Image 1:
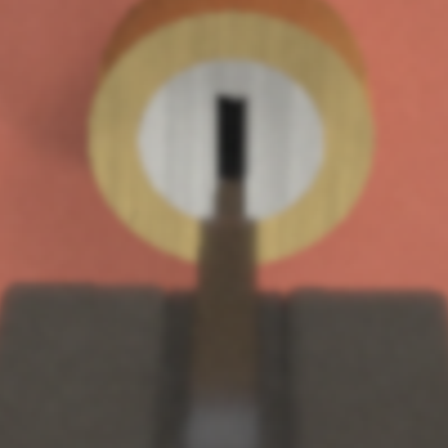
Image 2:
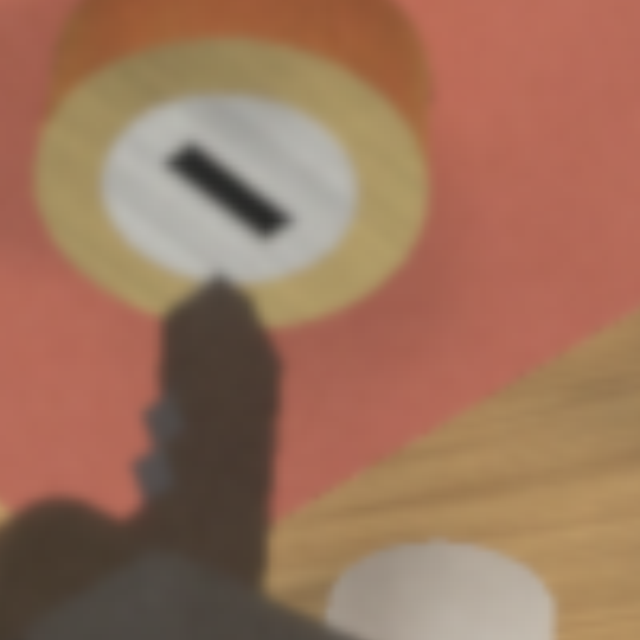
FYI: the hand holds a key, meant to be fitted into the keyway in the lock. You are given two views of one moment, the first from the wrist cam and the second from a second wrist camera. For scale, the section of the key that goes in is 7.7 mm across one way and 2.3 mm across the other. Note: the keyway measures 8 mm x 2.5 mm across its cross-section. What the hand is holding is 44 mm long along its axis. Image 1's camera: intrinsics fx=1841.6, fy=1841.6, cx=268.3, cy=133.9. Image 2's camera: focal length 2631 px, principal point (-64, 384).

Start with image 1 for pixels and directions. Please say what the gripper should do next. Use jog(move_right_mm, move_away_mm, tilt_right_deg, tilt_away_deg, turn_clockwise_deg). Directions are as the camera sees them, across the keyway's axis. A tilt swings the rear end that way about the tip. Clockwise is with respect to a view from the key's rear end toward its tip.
jog(0.0, -0.1, 0, 0, 0)
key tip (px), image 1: (230, 194)
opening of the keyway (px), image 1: (231, 143)
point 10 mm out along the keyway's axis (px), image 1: (230, 209)
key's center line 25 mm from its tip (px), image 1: (225, 401)
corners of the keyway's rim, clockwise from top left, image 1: (215, 94), (249, 95), (247, 190), (213, 190)
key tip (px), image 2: (219, 293)
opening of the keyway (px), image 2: (229, 191)
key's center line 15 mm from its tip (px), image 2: (196, 511)
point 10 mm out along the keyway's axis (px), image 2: (215, 322)
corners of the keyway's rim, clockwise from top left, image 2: (159, 162), (191, 138), (297, 219), (264, 242)
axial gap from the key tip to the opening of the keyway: 0.0078 m
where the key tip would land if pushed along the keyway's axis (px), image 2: (230, 192)
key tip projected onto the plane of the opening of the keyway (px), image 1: (231, 144)
